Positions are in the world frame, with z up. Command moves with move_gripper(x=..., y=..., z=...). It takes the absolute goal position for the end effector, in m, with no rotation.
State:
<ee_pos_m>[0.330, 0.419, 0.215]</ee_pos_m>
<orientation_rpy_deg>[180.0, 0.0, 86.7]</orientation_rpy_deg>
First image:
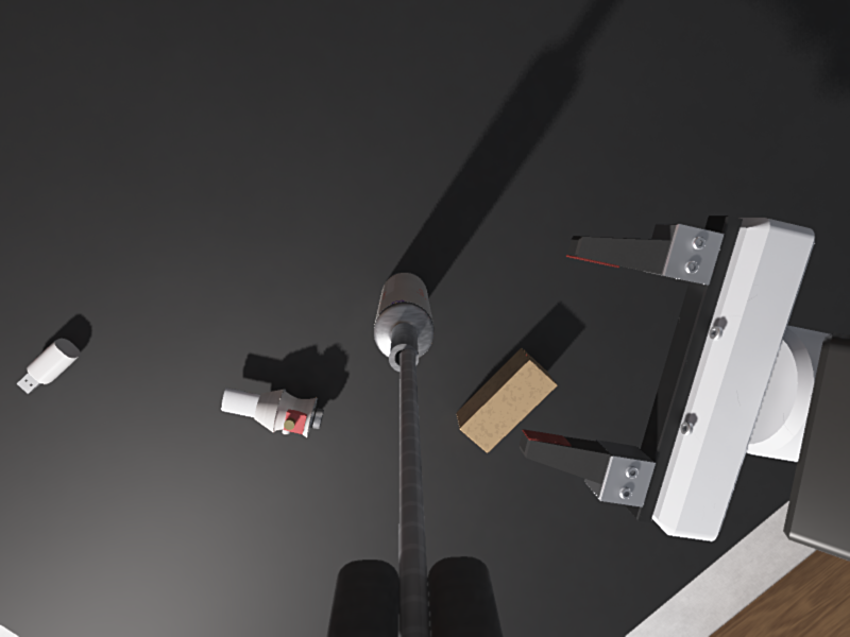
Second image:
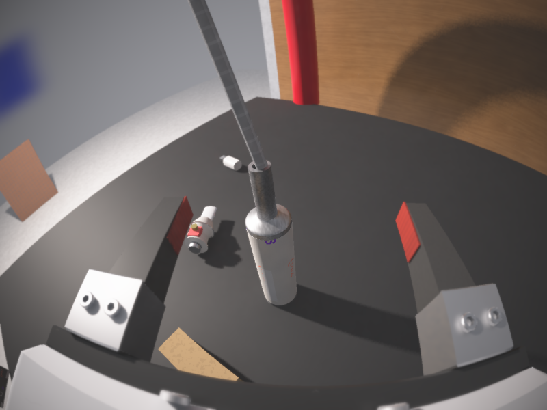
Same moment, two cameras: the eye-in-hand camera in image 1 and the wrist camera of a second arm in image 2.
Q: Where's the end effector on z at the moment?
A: 0.215 m
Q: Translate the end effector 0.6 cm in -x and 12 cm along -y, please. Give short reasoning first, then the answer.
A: Now at [0.330, 0.419, 0.215]
Move by [-0.006, -0.120, 0.000]
x: 0.330 - 0.006 = 0.324
y: 0.419 - 0.120 = 0.299
z: 0.215 + 0.000 = 0.215
Final answer: move_gripper(x=0.324, y=0.299, z=0.215)
